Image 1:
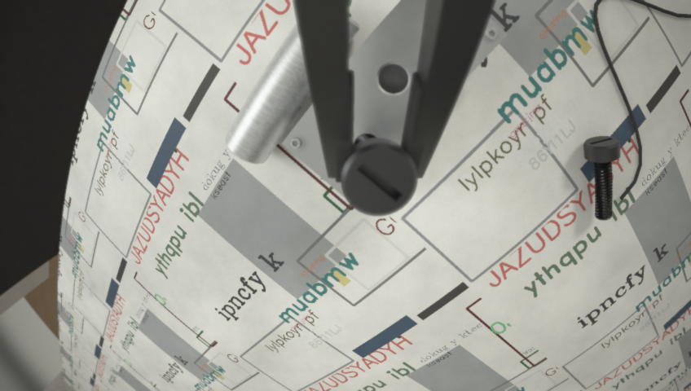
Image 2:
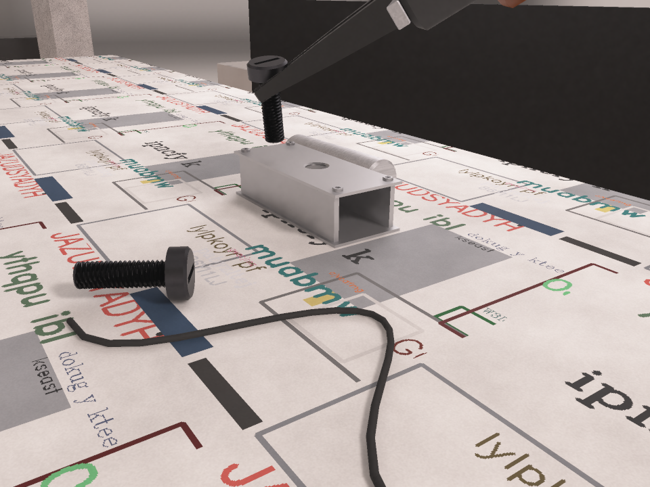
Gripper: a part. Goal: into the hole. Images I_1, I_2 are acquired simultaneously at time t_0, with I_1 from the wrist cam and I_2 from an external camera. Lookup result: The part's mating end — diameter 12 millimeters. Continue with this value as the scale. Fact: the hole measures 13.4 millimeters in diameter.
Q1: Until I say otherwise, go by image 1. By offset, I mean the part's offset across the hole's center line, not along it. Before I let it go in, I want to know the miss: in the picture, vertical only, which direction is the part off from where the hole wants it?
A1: Down
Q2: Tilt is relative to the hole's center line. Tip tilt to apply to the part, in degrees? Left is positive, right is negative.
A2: -12°
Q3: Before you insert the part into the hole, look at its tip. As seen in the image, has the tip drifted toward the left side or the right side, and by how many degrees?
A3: The left side, 12 degrees
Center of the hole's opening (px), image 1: [393, 78]
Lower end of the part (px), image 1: [366, 146]
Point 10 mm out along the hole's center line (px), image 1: [392, 79]
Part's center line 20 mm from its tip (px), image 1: [371, 158]
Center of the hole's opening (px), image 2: [316, 165]
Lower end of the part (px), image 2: [274, 139]
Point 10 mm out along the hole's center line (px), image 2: [316, 148]
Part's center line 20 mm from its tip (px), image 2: [271, 107]
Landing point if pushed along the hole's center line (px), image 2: [275, 157]
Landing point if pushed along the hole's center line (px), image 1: [369, 140]
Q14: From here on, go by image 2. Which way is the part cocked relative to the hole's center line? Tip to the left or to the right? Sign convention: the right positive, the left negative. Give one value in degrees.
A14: +3
